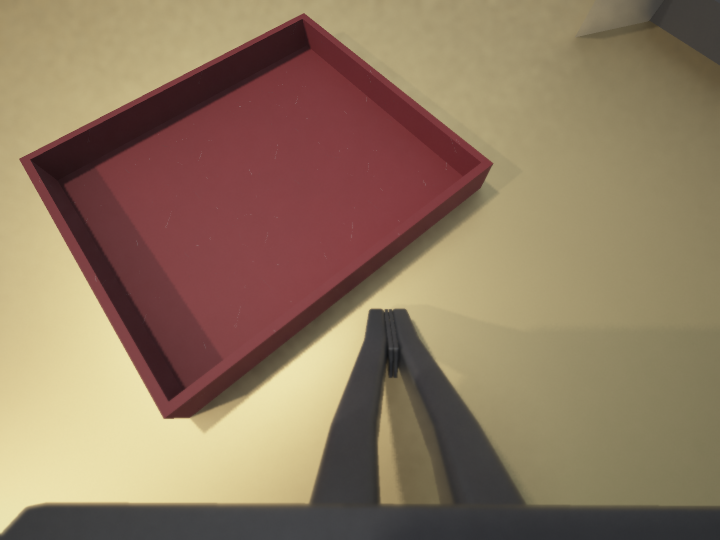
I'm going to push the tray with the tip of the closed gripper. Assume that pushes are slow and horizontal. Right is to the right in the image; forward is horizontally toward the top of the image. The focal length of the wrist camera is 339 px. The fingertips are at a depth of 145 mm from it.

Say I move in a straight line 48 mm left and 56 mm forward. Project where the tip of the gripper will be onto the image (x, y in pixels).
[286, 211]

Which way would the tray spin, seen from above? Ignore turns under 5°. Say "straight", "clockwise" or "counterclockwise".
straight

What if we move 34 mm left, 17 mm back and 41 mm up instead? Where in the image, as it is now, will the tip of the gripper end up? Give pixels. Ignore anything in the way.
[282, 344]

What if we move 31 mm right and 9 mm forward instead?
[458, 301]
